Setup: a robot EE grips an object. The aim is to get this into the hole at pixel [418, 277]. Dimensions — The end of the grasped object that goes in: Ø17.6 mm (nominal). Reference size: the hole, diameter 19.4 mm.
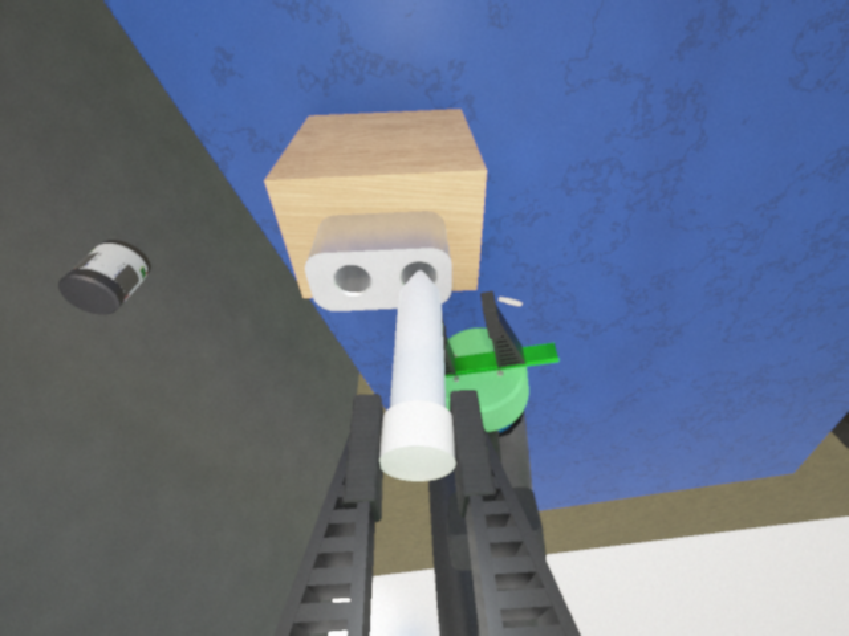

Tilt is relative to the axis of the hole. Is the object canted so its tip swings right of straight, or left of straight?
Right

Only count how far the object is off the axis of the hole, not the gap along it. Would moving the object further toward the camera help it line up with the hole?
No
